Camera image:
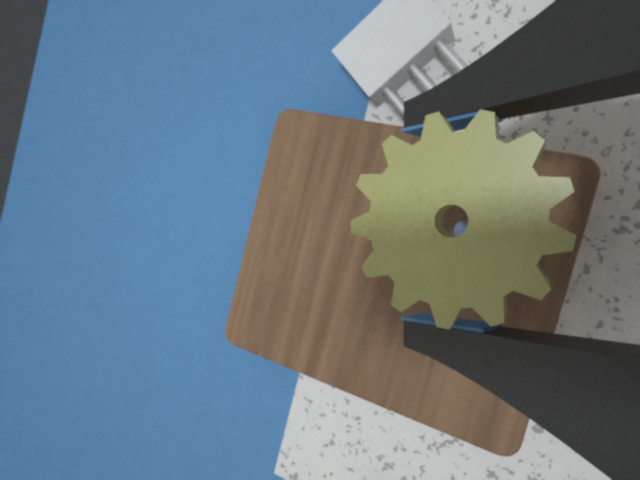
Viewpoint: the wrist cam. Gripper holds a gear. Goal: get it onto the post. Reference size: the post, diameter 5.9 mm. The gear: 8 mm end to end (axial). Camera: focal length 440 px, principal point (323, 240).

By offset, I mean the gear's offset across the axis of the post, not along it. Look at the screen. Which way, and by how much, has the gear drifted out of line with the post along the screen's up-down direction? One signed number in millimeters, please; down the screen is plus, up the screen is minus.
-2 mm
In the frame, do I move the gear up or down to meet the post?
down
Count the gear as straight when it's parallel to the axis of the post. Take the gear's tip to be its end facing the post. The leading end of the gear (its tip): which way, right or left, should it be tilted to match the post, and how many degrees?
Left, 5°
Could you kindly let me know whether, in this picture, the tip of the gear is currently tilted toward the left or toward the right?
The tip is tilted toward the right.
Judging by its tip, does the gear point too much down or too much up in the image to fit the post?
up
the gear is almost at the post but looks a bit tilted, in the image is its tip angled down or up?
its tip is angled up.
